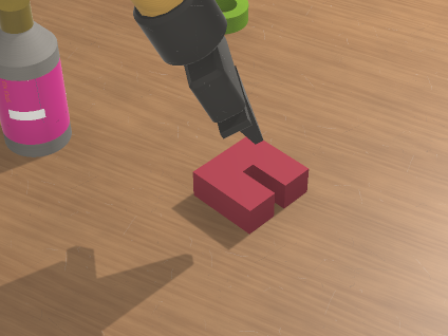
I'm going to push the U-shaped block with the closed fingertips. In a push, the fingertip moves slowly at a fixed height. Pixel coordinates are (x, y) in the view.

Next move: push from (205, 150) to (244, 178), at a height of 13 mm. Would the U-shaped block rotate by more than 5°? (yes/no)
no

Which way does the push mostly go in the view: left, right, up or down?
right
